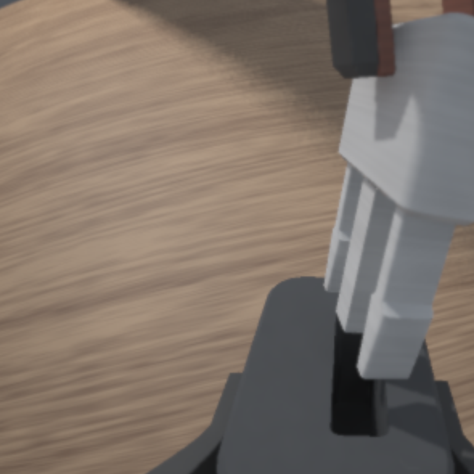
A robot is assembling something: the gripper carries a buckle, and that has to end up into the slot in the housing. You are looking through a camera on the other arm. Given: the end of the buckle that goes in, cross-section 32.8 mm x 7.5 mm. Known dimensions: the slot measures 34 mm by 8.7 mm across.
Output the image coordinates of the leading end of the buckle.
(360, 324)

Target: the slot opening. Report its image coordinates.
(358, 363)

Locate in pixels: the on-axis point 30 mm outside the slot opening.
(370, 189)

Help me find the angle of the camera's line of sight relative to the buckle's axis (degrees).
61 degrees

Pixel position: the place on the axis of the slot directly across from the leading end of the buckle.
(360, 335)

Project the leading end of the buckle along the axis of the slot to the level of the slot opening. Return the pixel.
(358, 352)

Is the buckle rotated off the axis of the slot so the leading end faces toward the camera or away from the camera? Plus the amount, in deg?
Toward, 3 degrees

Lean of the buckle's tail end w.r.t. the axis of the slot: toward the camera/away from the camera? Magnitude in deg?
Away, 3 degrees

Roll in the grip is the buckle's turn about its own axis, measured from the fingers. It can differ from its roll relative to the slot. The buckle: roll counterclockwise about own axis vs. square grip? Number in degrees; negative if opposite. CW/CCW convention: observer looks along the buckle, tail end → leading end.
-6

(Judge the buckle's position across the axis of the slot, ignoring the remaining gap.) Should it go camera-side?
Yes.

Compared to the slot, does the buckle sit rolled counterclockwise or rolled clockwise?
Counterclockwise

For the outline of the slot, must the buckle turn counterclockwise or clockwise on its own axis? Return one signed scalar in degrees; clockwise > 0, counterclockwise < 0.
14
